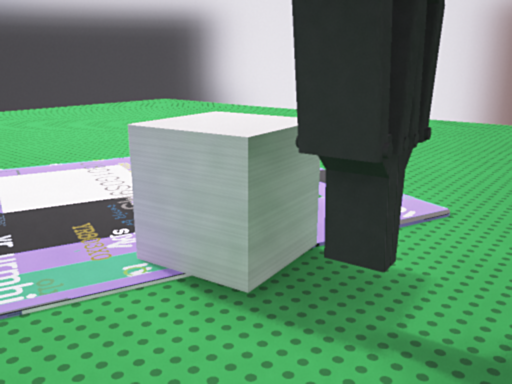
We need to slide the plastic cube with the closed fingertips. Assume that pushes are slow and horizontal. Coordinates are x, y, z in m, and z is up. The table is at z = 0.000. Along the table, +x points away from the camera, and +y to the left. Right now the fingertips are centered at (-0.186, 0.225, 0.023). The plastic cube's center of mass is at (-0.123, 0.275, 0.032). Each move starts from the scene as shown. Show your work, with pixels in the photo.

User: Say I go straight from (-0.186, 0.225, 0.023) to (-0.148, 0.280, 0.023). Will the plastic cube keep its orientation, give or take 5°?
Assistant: Center of mass: (229, 188)
Path: (359, 259) to (215, 223)
Looking along the push, its line passes 0.023 m left of the center of mass.
Pushing on the left turns it clockwise.
Answer: No

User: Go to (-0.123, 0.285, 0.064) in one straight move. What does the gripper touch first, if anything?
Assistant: Path of the gripper's tip: (359, 259) to (207, 122)
Height above the table: 0.023 m to 0.064 m
After 0.037 m, a finger hits the plastic cube at (254, 135).
Answer: The plastic cube

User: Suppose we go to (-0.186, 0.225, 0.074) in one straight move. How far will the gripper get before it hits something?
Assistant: Path of the gripper's tip: (359, 259) to (369, 116)
Height above the table: 0.023 m to 0.074 m
Nothing is in the way.
Answer: All the way
